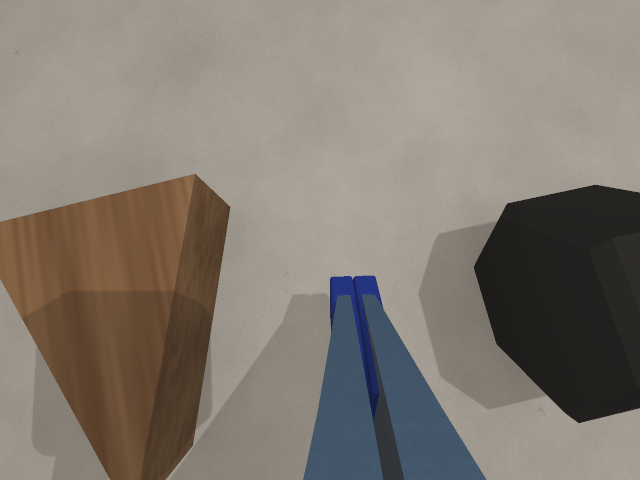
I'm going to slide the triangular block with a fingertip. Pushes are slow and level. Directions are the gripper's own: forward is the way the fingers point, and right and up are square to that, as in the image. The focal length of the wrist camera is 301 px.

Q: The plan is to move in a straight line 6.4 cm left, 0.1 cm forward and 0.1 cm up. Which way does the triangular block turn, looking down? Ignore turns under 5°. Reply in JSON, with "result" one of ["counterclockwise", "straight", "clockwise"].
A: {"result": "straight"}

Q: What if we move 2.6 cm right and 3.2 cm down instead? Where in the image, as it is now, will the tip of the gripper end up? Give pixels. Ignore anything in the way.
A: [417, 354]
